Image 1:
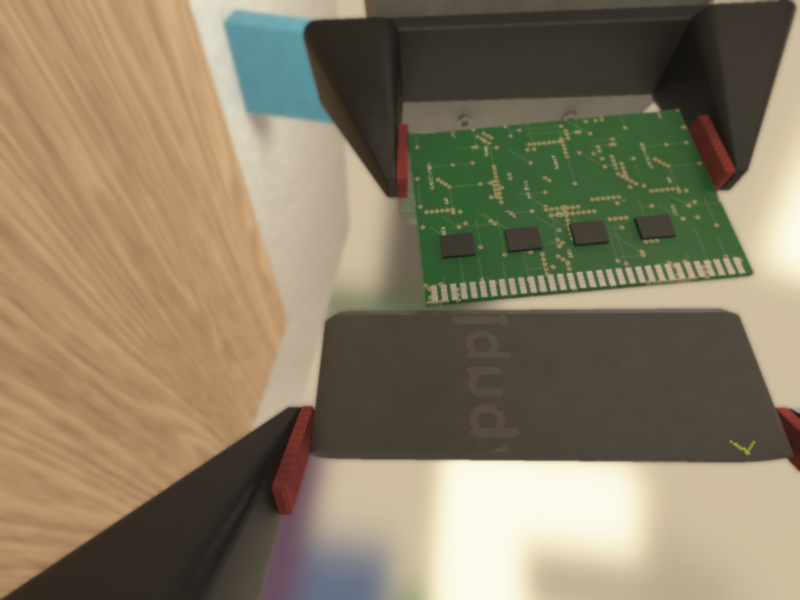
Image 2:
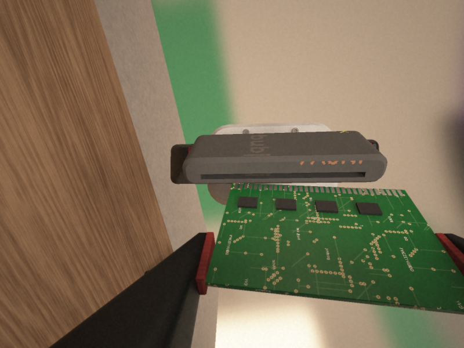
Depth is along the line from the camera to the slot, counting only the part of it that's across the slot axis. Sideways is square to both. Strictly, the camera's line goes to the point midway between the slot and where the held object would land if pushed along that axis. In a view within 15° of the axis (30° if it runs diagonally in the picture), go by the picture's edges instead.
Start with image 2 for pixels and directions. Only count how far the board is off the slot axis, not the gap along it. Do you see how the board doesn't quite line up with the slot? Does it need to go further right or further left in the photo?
It needs to go further left.
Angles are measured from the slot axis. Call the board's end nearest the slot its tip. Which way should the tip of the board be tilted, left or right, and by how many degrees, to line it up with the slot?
Left, 6 degrees
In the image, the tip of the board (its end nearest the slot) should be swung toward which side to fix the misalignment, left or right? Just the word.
left
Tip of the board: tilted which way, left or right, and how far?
6° to the right
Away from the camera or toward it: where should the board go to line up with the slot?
Toward it
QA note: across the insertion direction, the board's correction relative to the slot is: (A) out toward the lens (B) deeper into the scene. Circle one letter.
A
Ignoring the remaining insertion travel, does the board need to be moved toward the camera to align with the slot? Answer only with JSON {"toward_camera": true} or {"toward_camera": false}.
{"toward_camera": true}
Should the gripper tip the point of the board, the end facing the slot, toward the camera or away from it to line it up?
Away from it
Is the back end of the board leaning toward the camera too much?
No
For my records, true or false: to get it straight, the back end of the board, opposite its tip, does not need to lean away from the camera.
True
